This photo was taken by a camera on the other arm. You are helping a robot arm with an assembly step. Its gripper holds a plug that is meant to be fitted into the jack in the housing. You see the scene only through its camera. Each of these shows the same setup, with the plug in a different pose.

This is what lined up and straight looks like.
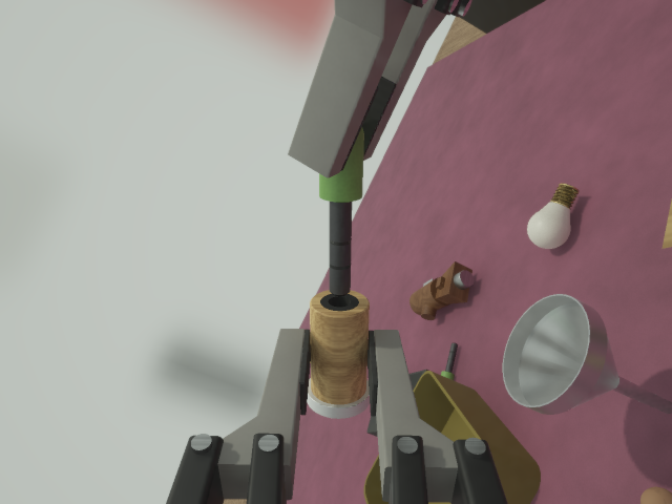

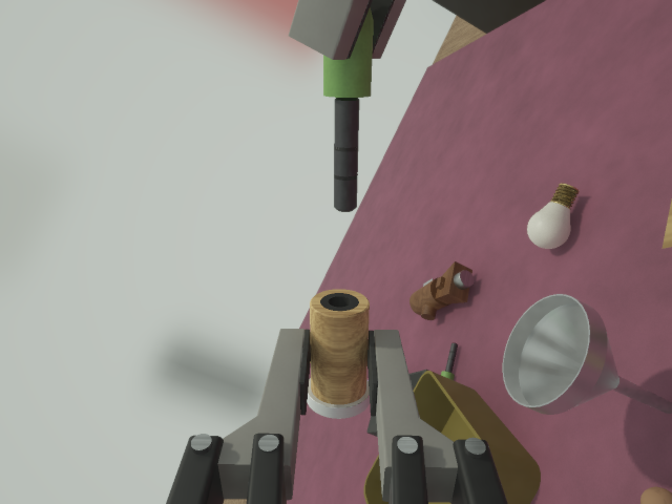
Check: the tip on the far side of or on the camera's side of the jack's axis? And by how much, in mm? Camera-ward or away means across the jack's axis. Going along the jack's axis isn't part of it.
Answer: 2.9 mm to the camera's side
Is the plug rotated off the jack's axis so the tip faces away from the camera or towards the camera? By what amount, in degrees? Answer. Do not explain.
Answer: 0 degrees
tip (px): (345, 209)
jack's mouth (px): (339, 301)
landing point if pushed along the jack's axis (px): (343, 306)
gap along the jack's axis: 29.9 mm

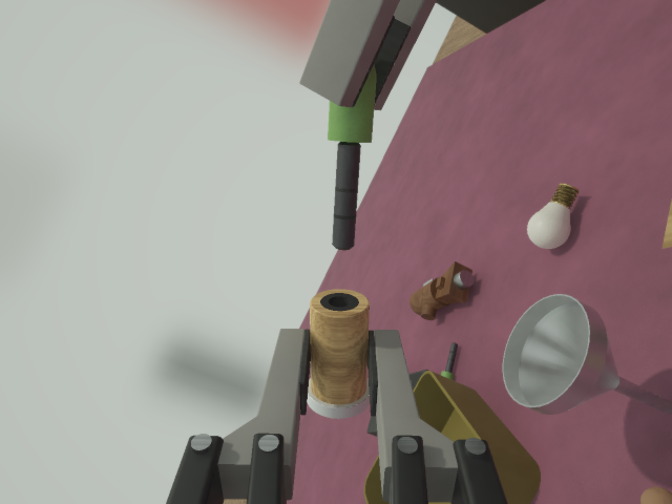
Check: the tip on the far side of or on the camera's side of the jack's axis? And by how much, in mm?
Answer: 1.4 mm to the camera's side
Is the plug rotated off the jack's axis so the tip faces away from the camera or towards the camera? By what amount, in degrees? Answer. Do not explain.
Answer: 7 degrees towards
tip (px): (342, 248)
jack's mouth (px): (339, 301)
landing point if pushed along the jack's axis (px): (342, 304)
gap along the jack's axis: 18.0 mm

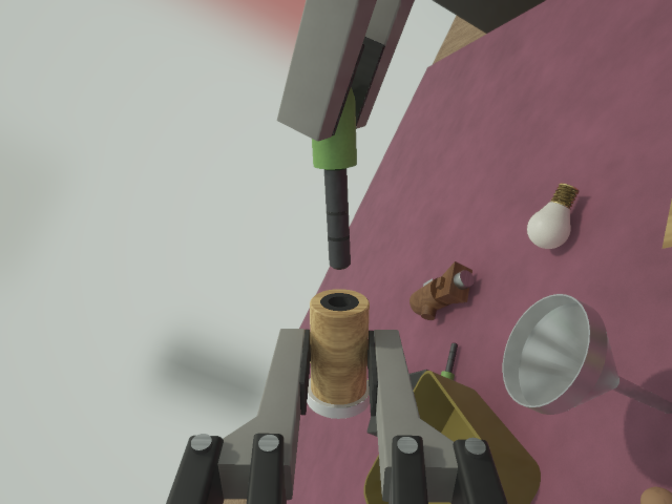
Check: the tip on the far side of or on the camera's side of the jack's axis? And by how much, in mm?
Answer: 0.1 mm to the camera's side
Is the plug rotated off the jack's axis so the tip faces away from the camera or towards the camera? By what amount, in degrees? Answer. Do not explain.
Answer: 1 degree towards
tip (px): (340, 266)
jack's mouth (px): (339, 301)
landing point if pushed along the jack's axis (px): (339, 301)
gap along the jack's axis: 11.6 mm

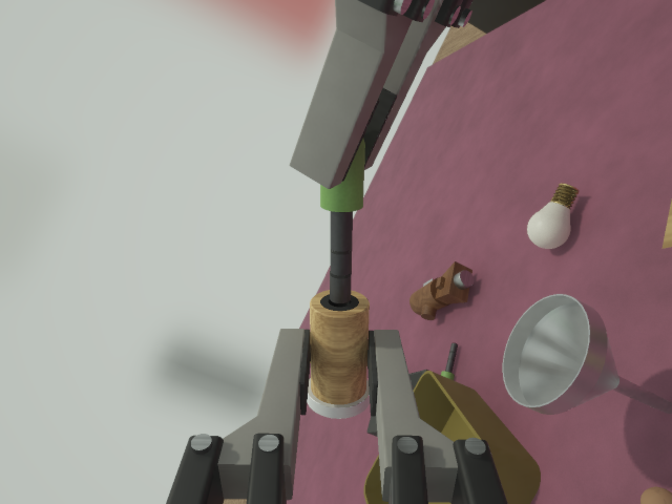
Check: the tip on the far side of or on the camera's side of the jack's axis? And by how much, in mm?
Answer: 0.1 mm to the camera's side
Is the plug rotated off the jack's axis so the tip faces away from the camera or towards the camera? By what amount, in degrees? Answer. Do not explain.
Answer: 0 degrees
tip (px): (340, 301)
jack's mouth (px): (339, 301)
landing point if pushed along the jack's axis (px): (340, 301)
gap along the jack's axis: 0.2 mm
